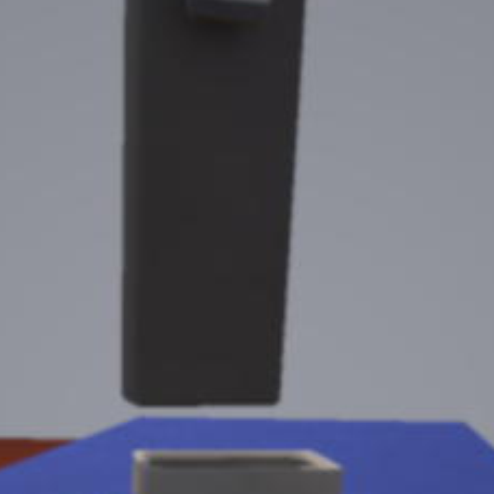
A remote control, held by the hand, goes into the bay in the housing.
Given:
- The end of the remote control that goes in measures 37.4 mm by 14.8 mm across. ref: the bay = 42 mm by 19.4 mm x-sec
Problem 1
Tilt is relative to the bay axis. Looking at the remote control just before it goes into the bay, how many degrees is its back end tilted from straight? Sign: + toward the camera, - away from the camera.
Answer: +2°
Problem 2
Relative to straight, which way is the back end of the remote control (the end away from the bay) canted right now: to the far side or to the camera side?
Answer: Camera side
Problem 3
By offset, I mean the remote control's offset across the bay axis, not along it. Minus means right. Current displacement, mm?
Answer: 9 mm
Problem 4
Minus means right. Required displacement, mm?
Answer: -9 mm
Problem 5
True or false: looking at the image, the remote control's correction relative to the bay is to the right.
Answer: True
